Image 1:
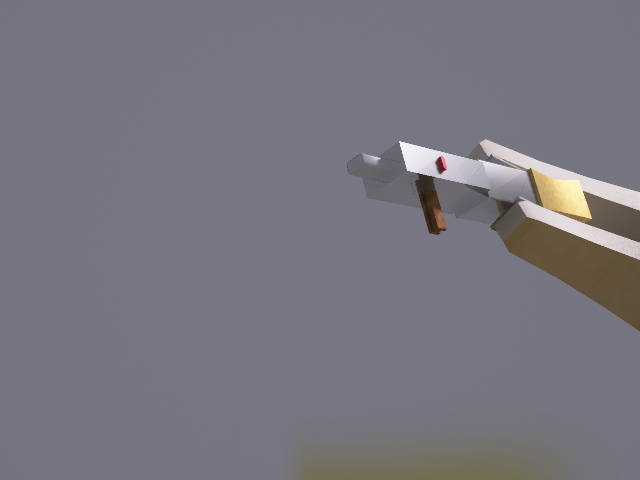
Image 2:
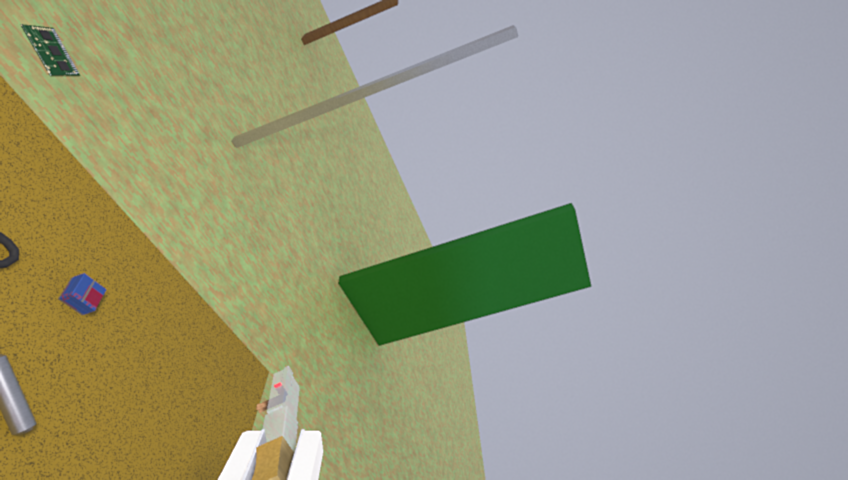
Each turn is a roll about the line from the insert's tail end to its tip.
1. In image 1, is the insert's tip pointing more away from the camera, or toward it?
Toward
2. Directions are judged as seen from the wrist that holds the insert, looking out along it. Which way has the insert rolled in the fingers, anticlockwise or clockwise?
Anticlockwise
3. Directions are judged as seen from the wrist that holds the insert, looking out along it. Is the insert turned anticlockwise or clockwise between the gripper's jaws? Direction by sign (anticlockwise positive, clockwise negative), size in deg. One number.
21
